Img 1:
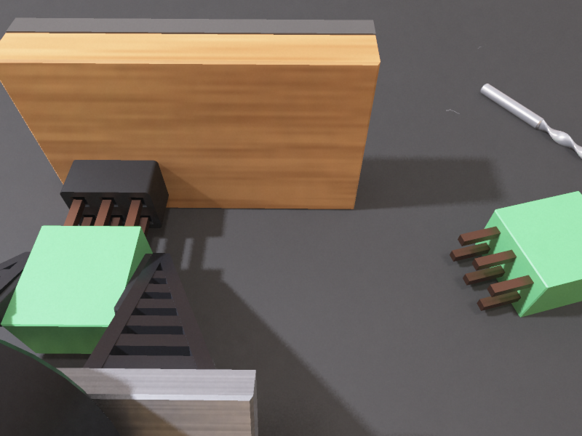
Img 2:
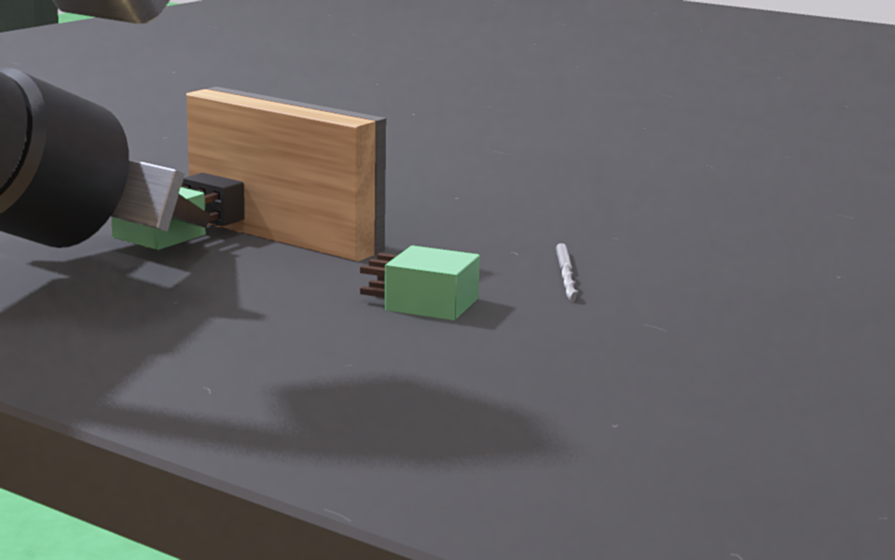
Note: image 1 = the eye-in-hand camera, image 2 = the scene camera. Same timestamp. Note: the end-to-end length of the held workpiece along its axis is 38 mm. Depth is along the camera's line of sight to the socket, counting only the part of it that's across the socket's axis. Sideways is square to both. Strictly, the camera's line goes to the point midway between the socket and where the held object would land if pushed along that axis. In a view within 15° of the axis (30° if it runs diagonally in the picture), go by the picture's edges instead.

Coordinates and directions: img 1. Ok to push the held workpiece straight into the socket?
Yes. It's lined up and straight, so slide it straight in.

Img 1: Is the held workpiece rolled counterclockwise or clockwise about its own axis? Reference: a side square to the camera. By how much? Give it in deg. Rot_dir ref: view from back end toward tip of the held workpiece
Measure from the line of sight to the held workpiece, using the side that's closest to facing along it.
27° counterclockwise
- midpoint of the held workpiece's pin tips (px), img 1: [113, 211]
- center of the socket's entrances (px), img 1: [113, 211]
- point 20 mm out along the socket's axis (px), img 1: [93, 272]
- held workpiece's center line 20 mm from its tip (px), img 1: [93, 273]
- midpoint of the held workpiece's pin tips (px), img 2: [201, 202]
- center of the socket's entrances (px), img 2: [202, 202]
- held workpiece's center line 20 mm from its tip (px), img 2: [166, 212]
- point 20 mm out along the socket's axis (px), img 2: [166, 212]
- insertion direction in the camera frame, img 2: [0.58, -0.25, 0.78]
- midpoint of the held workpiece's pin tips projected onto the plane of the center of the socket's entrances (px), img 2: [202, 202]
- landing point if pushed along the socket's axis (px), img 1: [113, 211]

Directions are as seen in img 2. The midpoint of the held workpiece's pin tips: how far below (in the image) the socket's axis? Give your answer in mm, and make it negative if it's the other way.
0.0
